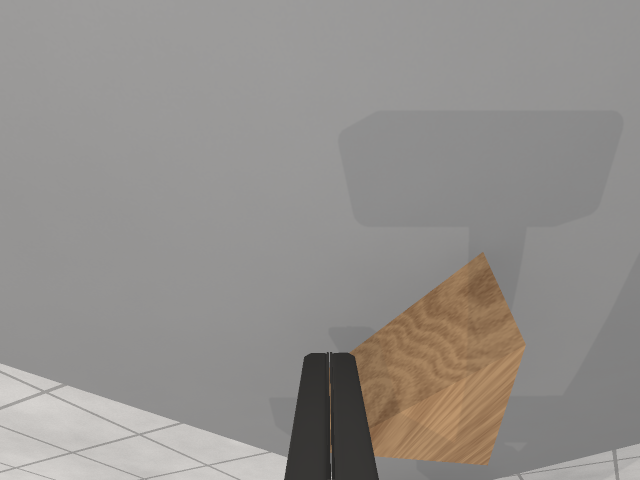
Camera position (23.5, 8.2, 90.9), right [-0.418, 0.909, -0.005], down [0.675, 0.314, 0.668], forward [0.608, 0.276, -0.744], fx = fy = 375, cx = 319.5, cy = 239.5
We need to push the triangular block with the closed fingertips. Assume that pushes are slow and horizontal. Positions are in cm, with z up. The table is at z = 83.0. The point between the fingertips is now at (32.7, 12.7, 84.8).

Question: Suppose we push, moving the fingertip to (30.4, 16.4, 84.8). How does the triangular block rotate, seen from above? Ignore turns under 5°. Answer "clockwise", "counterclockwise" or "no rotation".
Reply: clockwise
